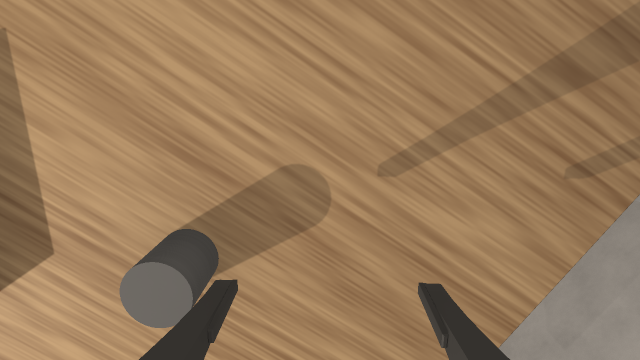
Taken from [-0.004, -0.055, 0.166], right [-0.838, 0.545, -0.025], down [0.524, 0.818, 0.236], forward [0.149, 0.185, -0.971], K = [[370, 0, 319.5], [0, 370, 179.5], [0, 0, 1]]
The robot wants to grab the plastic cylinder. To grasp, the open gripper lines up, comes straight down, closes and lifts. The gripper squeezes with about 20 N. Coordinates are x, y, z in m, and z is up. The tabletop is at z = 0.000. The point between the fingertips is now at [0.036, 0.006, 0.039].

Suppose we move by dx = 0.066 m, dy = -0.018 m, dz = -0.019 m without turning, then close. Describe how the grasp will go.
It slips out as the fingers close.
